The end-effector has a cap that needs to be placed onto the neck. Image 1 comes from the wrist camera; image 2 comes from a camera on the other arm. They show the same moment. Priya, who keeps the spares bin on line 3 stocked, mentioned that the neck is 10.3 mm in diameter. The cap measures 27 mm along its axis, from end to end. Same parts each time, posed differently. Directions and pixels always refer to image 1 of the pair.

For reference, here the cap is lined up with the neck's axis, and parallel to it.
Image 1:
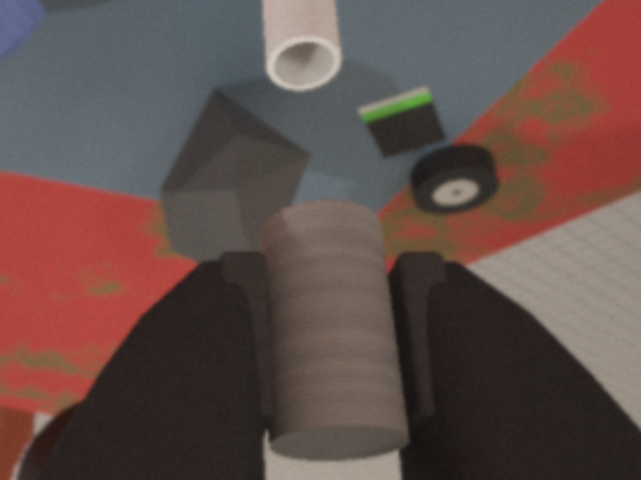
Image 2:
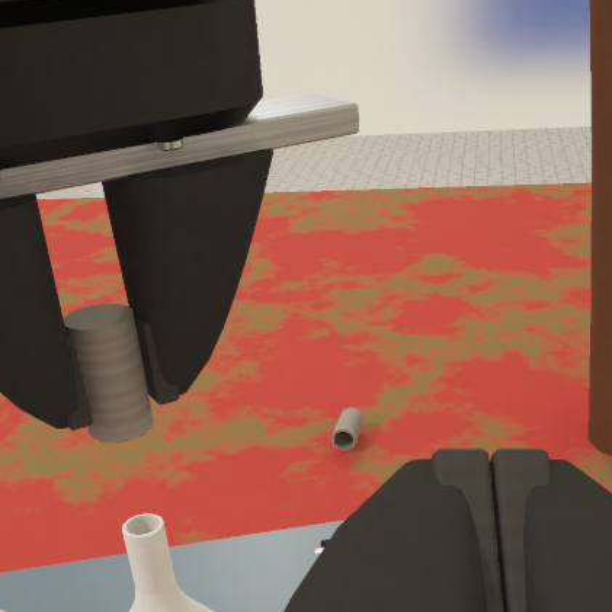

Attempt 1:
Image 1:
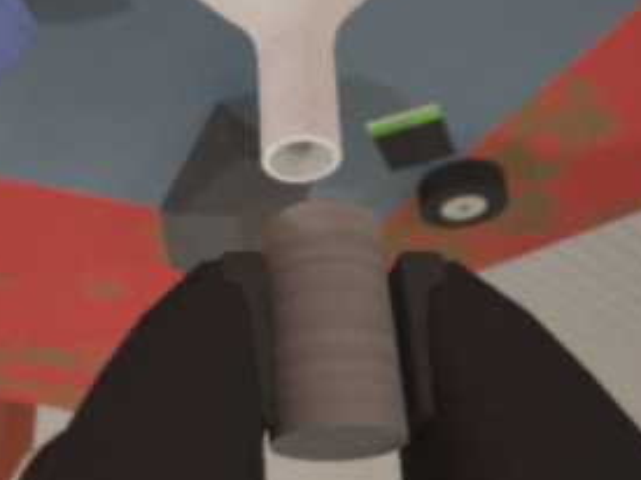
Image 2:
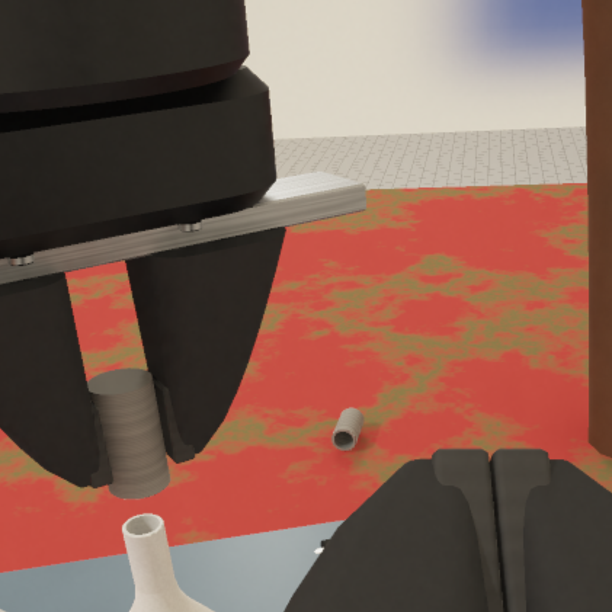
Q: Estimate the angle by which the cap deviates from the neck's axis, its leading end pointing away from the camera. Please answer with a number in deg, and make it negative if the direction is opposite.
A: 2

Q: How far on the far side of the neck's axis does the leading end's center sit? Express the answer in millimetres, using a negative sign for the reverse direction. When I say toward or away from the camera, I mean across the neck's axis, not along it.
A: 0

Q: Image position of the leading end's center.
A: (318, 231)

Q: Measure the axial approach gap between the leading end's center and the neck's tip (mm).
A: 11 mm

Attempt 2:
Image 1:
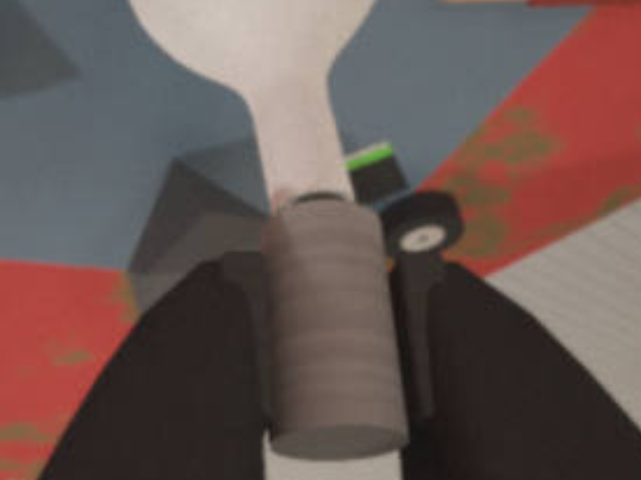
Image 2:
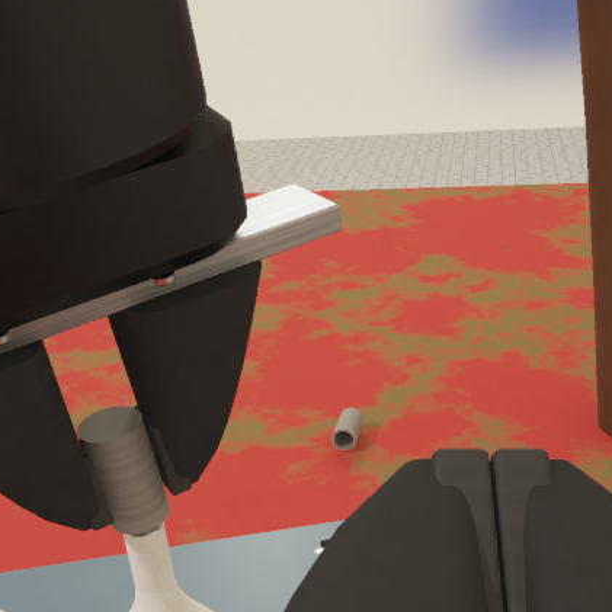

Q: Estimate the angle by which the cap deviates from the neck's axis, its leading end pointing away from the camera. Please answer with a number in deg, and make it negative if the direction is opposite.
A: 0

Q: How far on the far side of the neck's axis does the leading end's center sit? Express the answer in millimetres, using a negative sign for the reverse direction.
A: 0

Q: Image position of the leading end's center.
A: (318, 231)

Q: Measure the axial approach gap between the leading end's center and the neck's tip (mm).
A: 3 mm

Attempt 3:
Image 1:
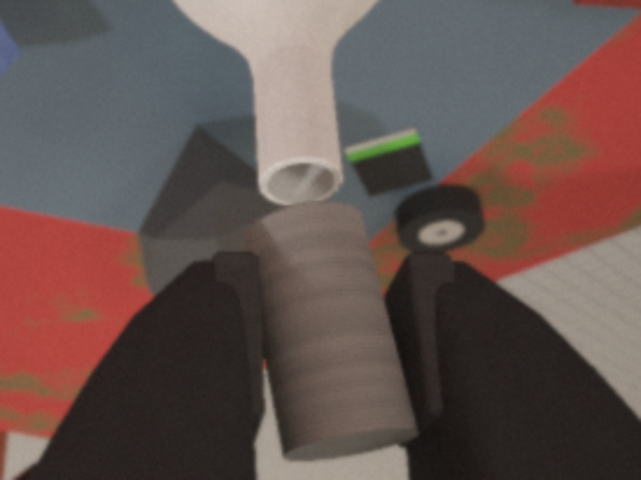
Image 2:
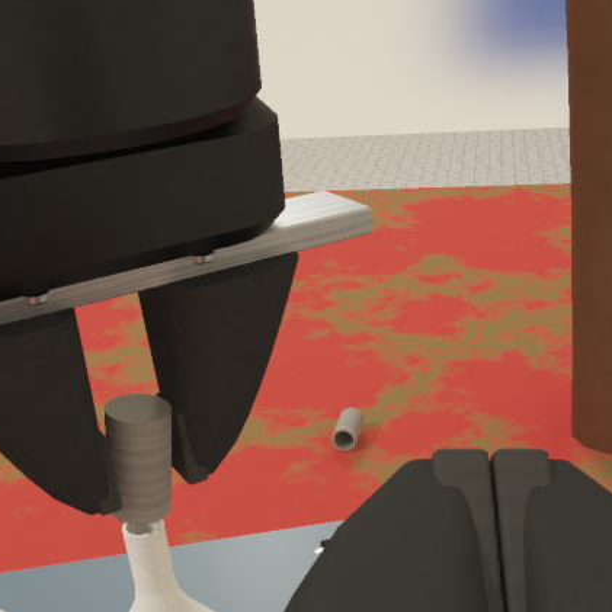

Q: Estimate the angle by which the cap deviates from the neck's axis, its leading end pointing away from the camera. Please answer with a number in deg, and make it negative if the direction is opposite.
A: -5

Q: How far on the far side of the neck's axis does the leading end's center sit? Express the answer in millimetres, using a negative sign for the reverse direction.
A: 2

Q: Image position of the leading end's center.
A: (301, 230)

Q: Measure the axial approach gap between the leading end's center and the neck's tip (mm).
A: 6 mm
